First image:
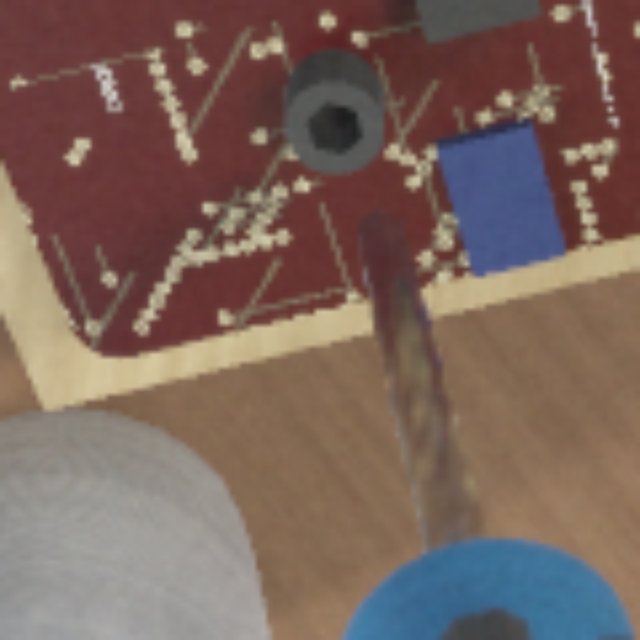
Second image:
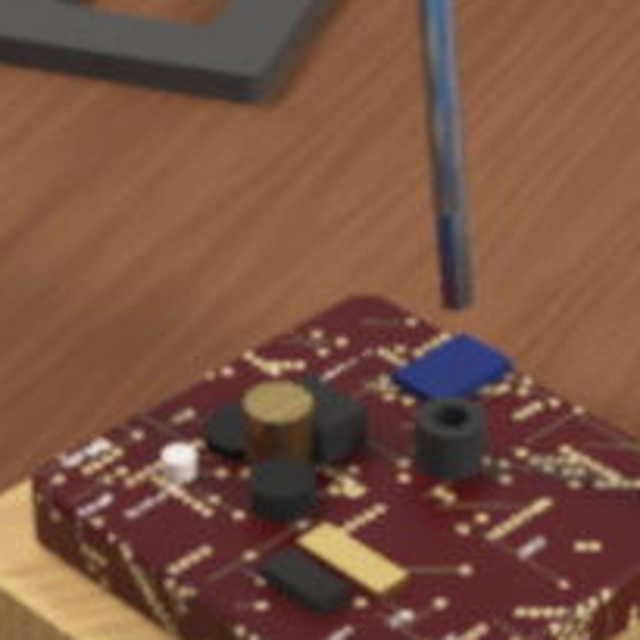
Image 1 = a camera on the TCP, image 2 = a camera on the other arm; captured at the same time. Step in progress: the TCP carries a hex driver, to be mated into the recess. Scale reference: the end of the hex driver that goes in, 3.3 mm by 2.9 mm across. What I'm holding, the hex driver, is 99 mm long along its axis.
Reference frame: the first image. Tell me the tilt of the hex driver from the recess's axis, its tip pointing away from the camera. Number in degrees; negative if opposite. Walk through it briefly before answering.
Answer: If it were straight, the hex driver would be seen about 28° from end-on
It's seen about 25° from end-on
Its rear end leans 28 - 25 = 3° closer to the camera, so its tip points farther from the camera
Answer: 3

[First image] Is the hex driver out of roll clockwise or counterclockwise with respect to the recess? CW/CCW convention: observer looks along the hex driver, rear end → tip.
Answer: Clockwise

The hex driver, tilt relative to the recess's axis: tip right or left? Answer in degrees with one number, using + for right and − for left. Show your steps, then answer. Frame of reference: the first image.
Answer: Tip at (379, 232)
30 mm back along its center line: (439, 474)
If it were straight, that would be at (385, 501)
The difference has a component of 54.1 px right
At about 19.04 px/mm, that's 54.1 / 19.04 = 2.8 mm
Its rear end leans asin(2.8 / 30) = 5° that way, so its tip points left
Answer: -5

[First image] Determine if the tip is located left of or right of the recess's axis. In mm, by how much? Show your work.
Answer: Tip at (379, 232), recess at (334, 128)
Gap along the axis ≈ 10.2 mm
Pushed straight in, it lands at (378, 157)
Its miss has a component of 43.2 px right
Scale that way ≈ 15.62 px/mm
Offset = 43.2 / 15.62 = 2.8 mm
Answer: Right, 2.8 mm

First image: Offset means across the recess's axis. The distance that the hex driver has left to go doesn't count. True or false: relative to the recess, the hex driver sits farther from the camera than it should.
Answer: True

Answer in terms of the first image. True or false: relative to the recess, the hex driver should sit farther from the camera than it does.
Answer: False

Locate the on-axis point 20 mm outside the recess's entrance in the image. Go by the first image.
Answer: (333, 281)

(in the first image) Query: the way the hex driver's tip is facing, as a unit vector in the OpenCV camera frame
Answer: [-0.18, -0.60, 0.78]

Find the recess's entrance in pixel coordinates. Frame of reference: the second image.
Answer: (450, 416)

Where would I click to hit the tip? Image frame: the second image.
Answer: (457, 303)

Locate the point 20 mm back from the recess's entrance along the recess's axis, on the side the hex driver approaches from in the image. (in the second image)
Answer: (458, 231)

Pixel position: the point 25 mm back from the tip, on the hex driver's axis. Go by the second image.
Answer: (439, 53)

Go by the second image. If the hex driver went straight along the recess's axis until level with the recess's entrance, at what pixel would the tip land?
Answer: (453, 395)
